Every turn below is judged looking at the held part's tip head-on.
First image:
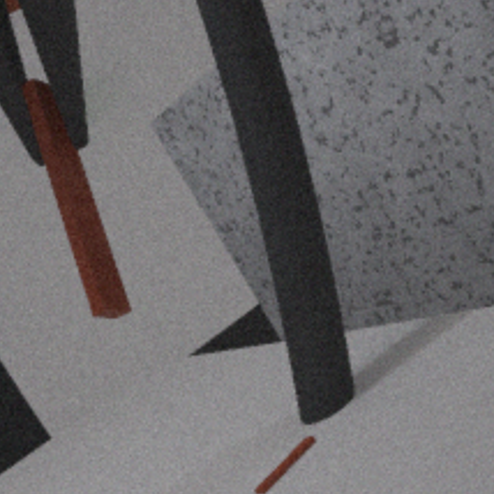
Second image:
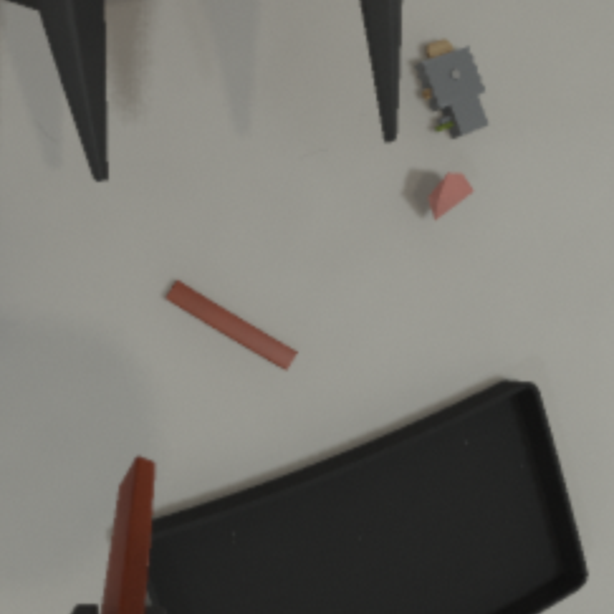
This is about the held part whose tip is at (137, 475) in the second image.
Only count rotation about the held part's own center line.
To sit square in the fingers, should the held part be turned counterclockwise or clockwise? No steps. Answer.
Clockwise

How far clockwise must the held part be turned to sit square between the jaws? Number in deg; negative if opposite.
25
